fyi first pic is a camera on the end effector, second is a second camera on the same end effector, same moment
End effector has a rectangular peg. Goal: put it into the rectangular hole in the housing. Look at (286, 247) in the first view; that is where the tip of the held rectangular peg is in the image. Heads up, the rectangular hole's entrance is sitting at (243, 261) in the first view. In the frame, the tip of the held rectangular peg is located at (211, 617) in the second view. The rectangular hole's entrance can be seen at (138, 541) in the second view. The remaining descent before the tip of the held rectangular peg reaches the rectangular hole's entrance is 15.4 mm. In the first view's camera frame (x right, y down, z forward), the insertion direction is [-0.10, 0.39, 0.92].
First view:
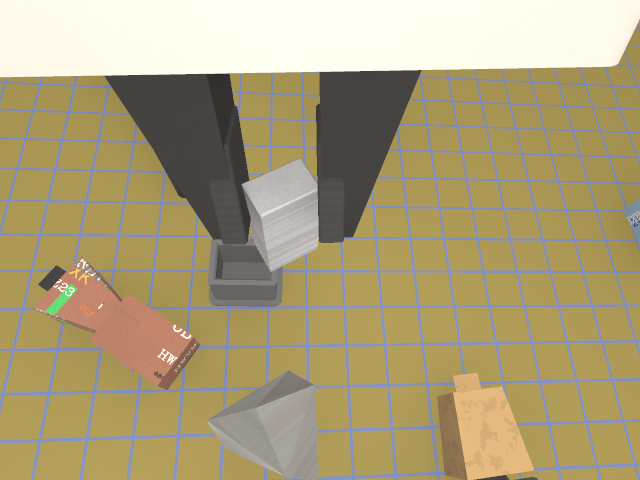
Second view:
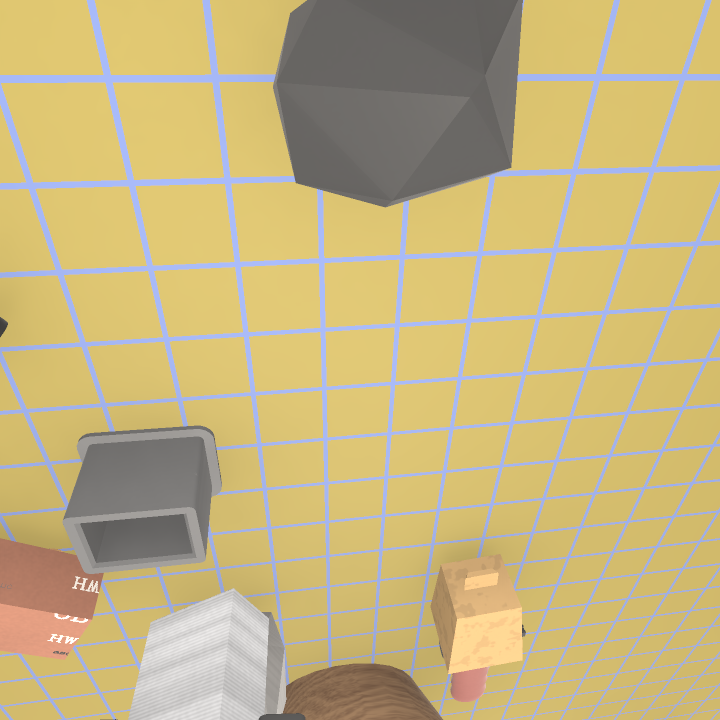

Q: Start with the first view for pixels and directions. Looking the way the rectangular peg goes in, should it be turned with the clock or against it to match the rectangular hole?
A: With it
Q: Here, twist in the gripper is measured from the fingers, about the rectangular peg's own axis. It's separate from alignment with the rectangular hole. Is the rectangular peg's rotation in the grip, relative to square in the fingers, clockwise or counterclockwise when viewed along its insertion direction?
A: Counterclockwise
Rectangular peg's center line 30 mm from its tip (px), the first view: (282, 194)
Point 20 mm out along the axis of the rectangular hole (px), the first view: (239, 236)
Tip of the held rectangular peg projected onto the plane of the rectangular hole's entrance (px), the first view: (285, 264)
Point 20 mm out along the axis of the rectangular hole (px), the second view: (115, 653)
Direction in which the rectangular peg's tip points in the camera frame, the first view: [-0.04, 0.43, 0.90]
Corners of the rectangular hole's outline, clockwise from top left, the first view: (218, 244), (270, 245), (269, 278), (215, 277)
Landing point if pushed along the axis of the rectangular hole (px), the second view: (216, 537)
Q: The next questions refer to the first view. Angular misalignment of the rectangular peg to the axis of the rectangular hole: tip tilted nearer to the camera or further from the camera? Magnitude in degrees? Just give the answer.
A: Nearer, 2 degrees
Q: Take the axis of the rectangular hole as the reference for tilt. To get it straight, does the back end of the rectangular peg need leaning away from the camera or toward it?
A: Toward the camera
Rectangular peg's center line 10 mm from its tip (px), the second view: (202, 681)
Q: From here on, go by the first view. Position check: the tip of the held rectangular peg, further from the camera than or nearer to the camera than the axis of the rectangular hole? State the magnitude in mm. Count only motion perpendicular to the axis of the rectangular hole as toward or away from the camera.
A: Nearer, 2.3 mm
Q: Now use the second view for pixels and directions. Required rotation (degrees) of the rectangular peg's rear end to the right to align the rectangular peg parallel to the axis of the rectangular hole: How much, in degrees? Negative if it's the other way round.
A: 4
